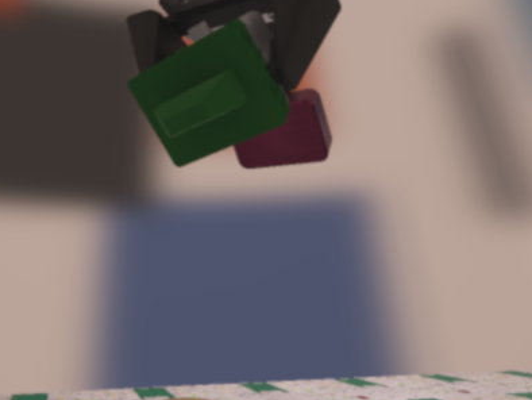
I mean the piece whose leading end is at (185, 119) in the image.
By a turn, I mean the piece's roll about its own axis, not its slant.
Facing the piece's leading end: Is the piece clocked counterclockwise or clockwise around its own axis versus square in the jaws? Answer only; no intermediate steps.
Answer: Counterclockwise
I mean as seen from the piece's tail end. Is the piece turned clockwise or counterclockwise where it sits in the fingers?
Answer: Clockwise
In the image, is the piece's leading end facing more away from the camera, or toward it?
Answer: Toward
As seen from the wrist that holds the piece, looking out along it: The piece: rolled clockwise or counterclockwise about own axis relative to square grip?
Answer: Clockwise
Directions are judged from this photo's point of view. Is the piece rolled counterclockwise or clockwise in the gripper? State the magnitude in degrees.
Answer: Counterclockwise, 13°
